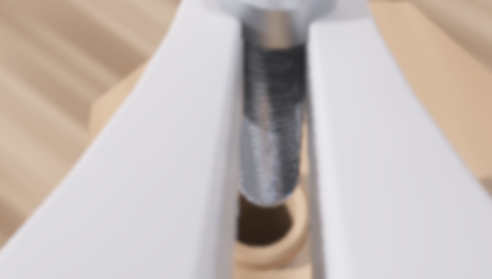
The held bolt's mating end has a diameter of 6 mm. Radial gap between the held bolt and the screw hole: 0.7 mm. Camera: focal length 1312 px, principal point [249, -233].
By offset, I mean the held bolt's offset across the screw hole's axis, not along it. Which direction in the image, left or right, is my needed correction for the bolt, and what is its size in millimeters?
Left, 0.9 mm
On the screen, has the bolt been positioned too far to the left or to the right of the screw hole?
It has been positioned too far to the right.
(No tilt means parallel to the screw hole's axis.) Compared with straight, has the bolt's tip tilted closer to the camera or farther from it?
Closer to the camera.
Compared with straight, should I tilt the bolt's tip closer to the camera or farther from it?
Farther from the camera.
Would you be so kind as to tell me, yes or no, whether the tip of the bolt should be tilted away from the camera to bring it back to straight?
Yes
